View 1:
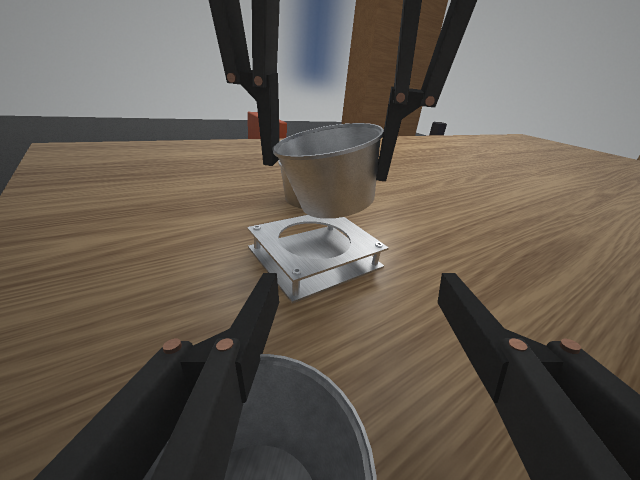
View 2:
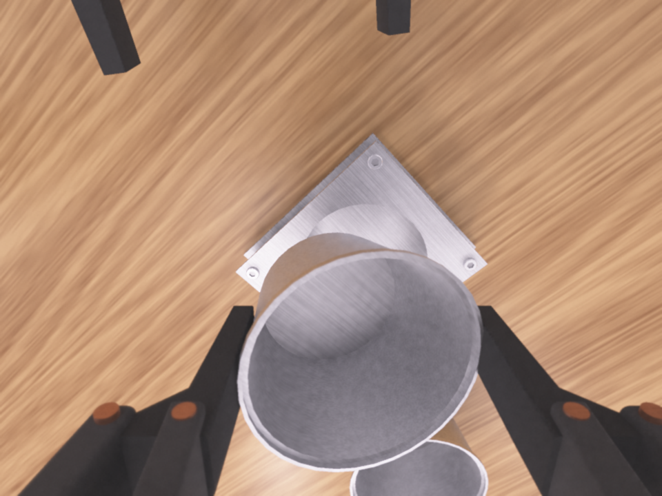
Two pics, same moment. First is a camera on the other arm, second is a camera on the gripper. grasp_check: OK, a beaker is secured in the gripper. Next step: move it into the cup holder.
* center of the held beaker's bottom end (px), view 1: (338, 200)
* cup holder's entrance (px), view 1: (315, 238)
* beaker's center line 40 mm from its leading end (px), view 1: (328, 142)
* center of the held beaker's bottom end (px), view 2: (330, 299)
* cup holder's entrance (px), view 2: (364, 264)
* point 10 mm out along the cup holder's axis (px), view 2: (365, 275)
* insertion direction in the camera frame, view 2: [0.02, -0.42, 0.91]
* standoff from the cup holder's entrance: 35.6 mm
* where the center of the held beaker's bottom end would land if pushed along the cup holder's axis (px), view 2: (332, 256)
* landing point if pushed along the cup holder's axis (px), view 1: (332, 243)
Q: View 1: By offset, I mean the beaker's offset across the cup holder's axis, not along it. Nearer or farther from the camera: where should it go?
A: farther
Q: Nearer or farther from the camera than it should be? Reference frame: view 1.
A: nearer
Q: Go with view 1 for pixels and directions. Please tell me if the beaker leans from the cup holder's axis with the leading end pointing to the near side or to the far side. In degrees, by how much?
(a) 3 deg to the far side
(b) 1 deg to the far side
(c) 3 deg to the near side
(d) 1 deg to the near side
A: a
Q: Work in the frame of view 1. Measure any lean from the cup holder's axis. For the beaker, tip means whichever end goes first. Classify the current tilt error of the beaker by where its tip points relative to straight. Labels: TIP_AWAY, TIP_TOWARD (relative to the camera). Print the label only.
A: TIP_AWAY
